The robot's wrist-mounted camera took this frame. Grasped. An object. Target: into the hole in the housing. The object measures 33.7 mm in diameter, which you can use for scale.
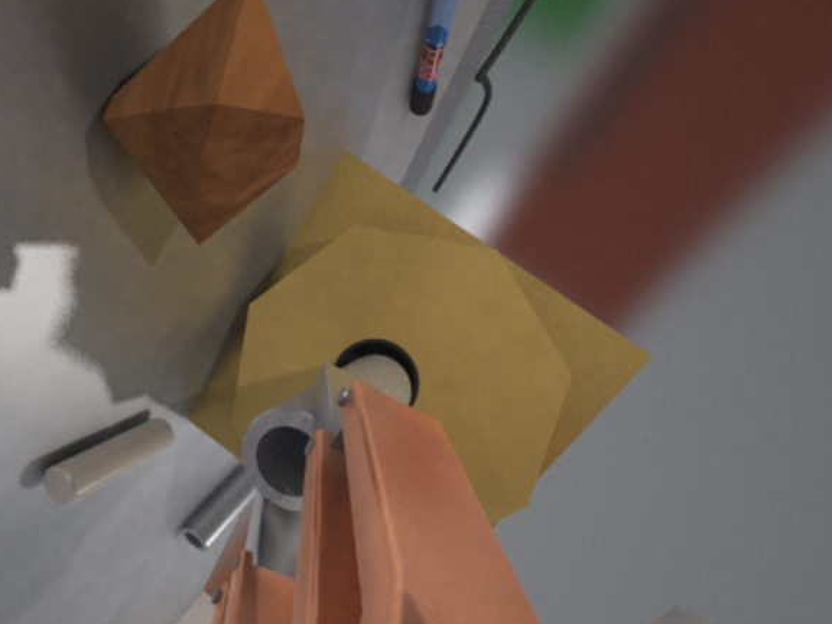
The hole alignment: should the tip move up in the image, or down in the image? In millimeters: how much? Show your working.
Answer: Tip at [375, 390], hole at [373, 383]
Gap along the axis ≈ 4.1 mm
Pushed straight in, it lands at [377, 389]
Its miss has a component of 5.0 px down in the image
Scale that way ≈ 2.06 px/mm
Offset = 5.0 / 2.06 = 2.4 mm
=> 2.4 mm up
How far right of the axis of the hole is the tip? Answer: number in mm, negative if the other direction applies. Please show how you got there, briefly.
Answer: Tip at [375, 390], hole at [373, 383]
Gap along the axis ≈ 4.1 mm
Pushed straight in, it lands at [377, 389]
Its miss has a component of 3.6 px right
Scale that way ≈ 2.06 px/mm
Offset = 3.6 / 2.06 = 1.7 mm
=> 1.7
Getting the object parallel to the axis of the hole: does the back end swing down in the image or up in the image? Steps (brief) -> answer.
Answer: Tip at [375, 390]
50 mm back along its center line: [340, 419]
If it were straight, that would be at [354, 409]
The difference has a component of 11.0 px down in the image
At about 2.57 px/mm, that's 11.0 / 2.57 = 4.3 mm
Its back end leans asin(4.3 / 50) = 5° that way, so its tip points up in the image
=> Up
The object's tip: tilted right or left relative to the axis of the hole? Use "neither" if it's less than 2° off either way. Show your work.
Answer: Tip at [375, 390]
50 mm back along its center line: [340, 419]
If it were straight, that would be at [354, 409]
The difference has a component of 13.5 px left
At about 2.56 px/mm, that's 13.5 / 2.56 = 5.3 mm
Its back end leans asin(5.3 / 50) = 6° that way, so its tip points right
=> Right
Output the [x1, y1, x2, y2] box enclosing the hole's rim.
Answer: [334, 342, 414, 423]
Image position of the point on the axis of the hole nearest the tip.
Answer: [372, 385]
